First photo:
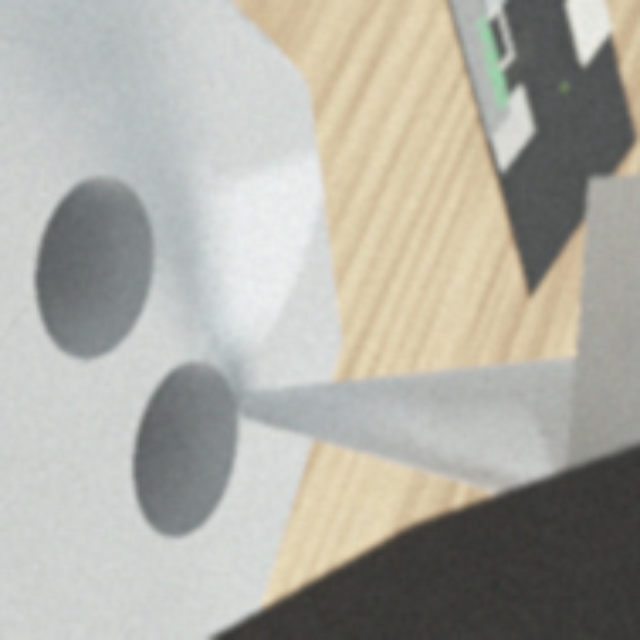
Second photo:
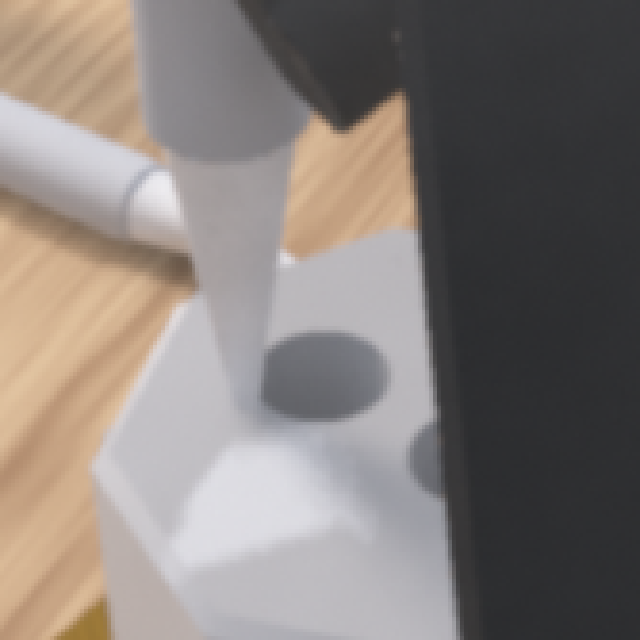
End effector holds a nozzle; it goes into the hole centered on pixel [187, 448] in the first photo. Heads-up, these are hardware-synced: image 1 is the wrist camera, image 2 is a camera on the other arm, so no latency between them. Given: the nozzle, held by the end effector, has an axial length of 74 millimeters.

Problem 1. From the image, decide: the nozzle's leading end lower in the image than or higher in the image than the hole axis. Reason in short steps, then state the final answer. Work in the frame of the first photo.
Leading end at x=250, y=405, hole at x=187, y=448
Gap along the axis ≈ 0.2 mm
Pushed straight in, it lands at x=248, y=405
Its miss has a component of 49.1 px toward the top of the picture
Scale that way ≈ 14.2 px/mm
Offset = 49.1 / 14.2 = 3.5 mm
Answer: higher
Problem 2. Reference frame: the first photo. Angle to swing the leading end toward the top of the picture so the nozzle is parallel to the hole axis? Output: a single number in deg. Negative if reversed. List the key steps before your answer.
Leading end at x=250, y=405
20 mm back along its center line: x=480, y=425
If it were straight, that would be at x=480, y=428
The difference has a component of 2.7 px toward the top of the picture
At about 14.7 px/mm, that's 2.7 / 14.7 = 0.2 mm
Its tail end leans asin(0.2 / 20) = 1° that way, so its leading end points toward the bottom of the picture
Answer: 1
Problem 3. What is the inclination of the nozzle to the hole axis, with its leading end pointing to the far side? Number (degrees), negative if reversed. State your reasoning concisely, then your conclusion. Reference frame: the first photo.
If it were straight, the nozzle would be seen about 55° from end-on
It's seen about 55° from end-on
Its tail end leans 55 - 55 = 0°
Answer: 0
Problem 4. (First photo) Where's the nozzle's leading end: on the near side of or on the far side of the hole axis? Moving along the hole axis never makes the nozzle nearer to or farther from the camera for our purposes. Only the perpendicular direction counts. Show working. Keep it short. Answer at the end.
The first photo: leading end at x=250, y=405, hole at x=187, y=448
The second photo: leading end at x=245, y=402, hole at x=321, y=375
Let g be the gap along the axis, d the offset away from the first photo's camera, and s the offset downward in the first photo
s ≈ -3.5 mm
In the first photo it looks 4.1 mm out along the axis: 0.8 g + 0.6 d + 0.01 s = 4.1
In the second photo it looks -6.8 mm across the axis (right is positive): -1.0 d + 0.01 s = -6.8
Solving: g = 0.1 mm, d = 6.8 mm
Answer: far side
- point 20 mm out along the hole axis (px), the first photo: x=425, y=475
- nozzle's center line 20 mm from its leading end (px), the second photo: x=234, y=221
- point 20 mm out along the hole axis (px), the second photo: x=314, y=193
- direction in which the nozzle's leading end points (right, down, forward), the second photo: [0.02, 0.73, 0.68]
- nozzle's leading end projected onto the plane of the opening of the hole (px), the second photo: x=245, y=404
